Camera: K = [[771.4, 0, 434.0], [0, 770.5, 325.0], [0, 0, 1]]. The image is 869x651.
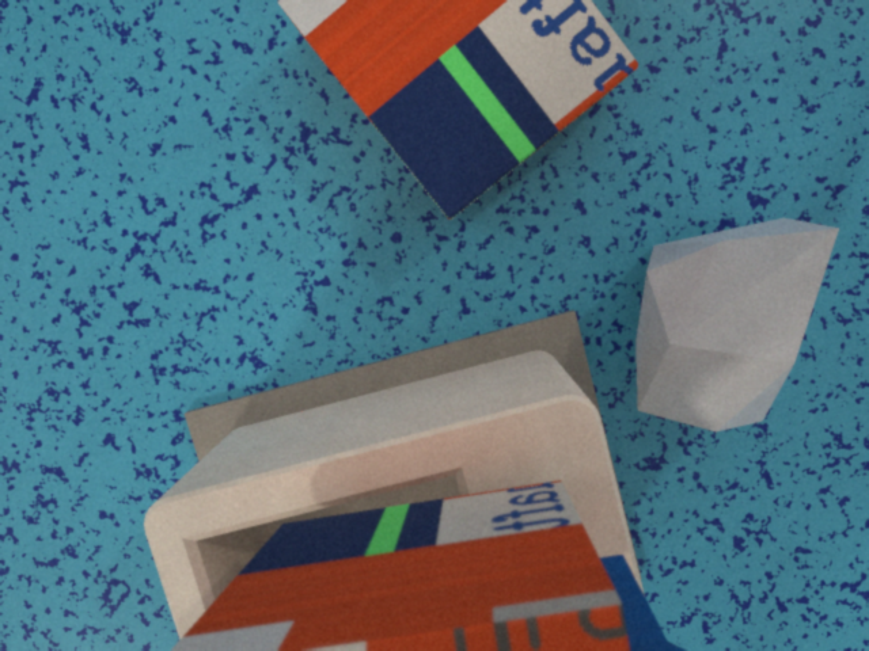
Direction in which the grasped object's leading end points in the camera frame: [0.05, -0.03, 1.00]
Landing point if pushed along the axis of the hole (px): (435, 563)
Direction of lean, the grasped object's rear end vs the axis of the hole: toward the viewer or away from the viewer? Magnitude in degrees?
Toward, 5°
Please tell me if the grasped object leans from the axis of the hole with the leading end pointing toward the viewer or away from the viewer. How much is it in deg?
Away, 5°
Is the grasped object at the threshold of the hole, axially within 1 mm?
No
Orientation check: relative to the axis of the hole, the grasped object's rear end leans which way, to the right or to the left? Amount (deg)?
Left, 3°
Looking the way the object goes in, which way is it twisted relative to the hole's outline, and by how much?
Clockwise, 5°
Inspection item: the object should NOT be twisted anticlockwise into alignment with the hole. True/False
False
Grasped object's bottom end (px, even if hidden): (434, 580)
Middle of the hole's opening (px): (344, 584)
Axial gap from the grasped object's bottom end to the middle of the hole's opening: 8.0 mm
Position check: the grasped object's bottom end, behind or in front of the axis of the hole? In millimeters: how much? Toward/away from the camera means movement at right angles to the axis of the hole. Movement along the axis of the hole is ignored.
In front, 8.2 mm
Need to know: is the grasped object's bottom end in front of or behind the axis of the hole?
In front
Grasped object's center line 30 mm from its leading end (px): (425, 641)
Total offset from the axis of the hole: 20.8 mm
